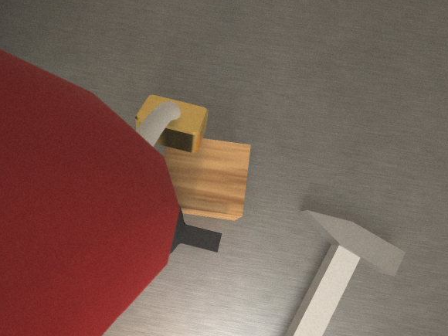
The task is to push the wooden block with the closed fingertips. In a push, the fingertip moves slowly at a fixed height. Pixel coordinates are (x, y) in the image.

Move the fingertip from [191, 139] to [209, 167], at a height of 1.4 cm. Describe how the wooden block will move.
It slides, and turns clockwise by about 5° (seen from above).
